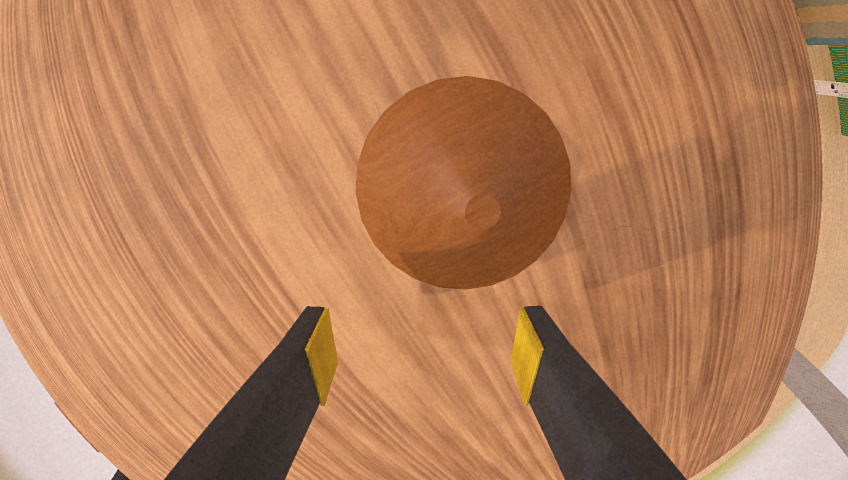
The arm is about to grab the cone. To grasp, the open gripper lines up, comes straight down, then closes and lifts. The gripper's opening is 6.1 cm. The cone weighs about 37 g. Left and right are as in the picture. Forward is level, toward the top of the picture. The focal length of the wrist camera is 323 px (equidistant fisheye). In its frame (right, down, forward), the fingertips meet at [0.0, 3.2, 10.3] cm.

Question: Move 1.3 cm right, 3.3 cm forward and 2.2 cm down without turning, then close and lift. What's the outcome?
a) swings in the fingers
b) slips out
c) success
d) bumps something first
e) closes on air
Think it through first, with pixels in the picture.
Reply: Open fingertips: [373, 223] and [543, 223]
Their height above the table: 0.8 cm
Way in: a finger hits the cone at [550, 196].
Answer: d
